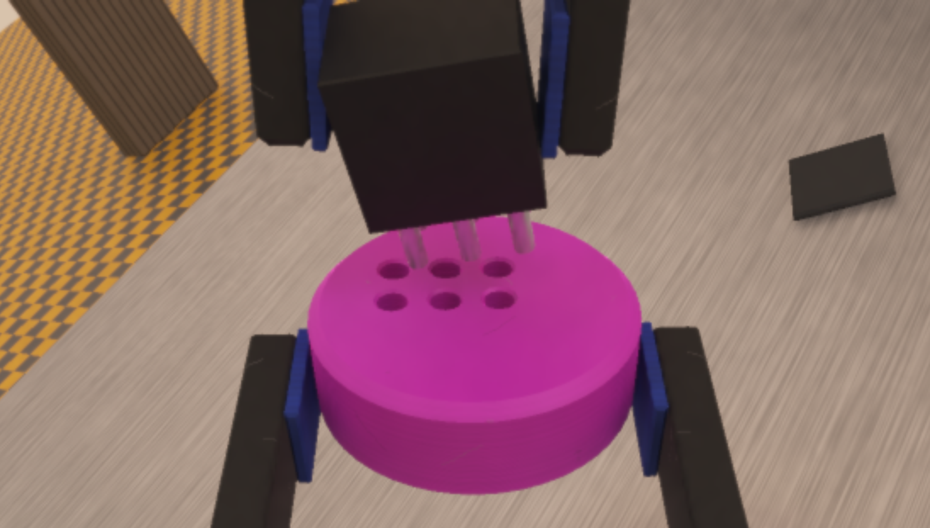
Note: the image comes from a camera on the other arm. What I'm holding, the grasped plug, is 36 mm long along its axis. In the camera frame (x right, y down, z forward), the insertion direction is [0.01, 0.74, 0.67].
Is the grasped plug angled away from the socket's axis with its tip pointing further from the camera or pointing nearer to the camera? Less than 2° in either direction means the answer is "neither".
further
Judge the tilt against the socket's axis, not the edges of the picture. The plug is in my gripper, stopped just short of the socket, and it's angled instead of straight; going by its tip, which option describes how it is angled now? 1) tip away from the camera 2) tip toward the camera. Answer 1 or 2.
1
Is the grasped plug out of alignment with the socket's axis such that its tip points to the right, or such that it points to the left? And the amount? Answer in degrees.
right, 10°
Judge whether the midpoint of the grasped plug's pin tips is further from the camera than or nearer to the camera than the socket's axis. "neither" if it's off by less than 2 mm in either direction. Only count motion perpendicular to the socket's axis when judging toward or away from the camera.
further
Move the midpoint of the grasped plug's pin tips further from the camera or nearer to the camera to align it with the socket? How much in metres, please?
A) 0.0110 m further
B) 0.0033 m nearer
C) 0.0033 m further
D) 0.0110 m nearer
B
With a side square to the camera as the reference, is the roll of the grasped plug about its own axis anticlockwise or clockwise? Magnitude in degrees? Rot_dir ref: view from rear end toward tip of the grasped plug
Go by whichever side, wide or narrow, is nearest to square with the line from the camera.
clockwise, 9°
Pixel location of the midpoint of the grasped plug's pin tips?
(470, 235)
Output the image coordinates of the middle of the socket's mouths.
(445, 283)
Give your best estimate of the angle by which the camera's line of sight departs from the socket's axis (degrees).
54°
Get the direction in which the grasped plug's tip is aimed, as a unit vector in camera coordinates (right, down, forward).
[0.17, 0.59, 0.79]
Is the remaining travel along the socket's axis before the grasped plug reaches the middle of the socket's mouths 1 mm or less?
no
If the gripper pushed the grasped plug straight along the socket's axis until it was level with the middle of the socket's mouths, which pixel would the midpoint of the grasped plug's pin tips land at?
(471, 270)
